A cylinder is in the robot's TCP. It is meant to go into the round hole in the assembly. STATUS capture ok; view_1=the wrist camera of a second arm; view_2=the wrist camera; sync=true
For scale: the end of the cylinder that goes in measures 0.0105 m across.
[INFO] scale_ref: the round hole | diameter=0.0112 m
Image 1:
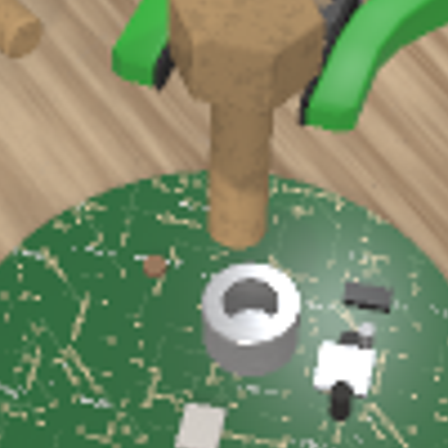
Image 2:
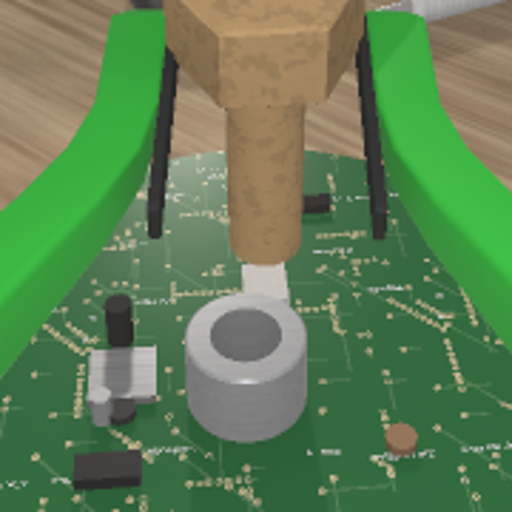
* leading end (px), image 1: [236, 231]
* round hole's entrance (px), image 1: [251, 302]
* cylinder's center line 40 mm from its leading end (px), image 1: [244, 49]
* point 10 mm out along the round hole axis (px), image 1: [250, 272]
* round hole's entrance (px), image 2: [245, 334]
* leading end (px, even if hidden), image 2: [265, 241]
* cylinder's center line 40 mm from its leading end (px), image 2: [265, 28]
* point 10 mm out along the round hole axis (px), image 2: [244, 284]
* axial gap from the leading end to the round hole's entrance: 19.4 mm
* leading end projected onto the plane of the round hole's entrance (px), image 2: [266, 341]
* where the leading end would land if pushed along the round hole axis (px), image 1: [237, 291]
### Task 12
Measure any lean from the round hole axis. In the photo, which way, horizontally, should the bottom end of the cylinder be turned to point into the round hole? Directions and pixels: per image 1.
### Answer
Right
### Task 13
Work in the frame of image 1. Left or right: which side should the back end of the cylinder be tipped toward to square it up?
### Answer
Left
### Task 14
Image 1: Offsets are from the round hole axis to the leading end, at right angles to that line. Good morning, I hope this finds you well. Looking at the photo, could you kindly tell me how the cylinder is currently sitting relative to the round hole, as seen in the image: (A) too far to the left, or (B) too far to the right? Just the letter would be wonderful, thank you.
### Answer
A
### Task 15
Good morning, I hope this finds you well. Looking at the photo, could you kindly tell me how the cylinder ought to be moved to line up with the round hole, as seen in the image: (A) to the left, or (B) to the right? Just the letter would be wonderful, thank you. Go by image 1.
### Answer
B
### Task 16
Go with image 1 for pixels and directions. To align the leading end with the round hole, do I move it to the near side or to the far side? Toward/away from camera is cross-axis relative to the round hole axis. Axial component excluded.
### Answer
near side
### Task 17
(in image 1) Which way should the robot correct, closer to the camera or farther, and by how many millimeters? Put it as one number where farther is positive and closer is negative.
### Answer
-2.4 mm
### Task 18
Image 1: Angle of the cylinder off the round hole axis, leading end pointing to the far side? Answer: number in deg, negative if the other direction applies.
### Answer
-9.7
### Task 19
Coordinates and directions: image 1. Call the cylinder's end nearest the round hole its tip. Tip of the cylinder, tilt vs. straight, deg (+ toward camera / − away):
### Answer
9.7°
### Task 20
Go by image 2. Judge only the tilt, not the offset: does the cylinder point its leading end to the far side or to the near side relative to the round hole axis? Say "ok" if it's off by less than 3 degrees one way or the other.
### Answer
far side
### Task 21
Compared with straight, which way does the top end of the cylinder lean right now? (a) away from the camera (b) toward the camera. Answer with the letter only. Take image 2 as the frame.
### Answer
b
